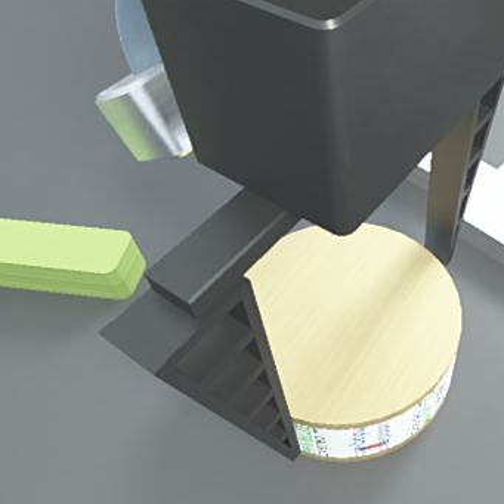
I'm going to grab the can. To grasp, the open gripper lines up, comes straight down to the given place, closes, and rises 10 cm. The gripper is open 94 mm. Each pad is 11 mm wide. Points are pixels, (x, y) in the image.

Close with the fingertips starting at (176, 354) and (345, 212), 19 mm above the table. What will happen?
It slips out as the fingers close.
